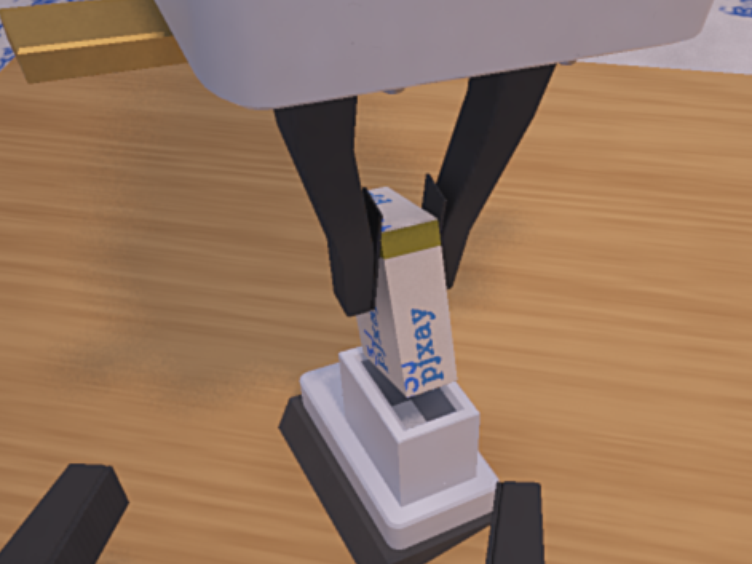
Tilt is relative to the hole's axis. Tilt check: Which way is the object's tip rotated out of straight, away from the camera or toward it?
The tip is rotated 15° toward the camera.
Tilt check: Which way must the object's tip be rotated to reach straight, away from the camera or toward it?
The tip must be rotated 15° away from the camera.
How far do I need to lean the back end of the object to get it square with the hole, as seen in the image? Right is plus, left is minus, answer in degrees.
6°
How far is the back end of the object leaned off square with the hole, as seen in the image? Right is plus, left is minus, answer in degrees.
-6°
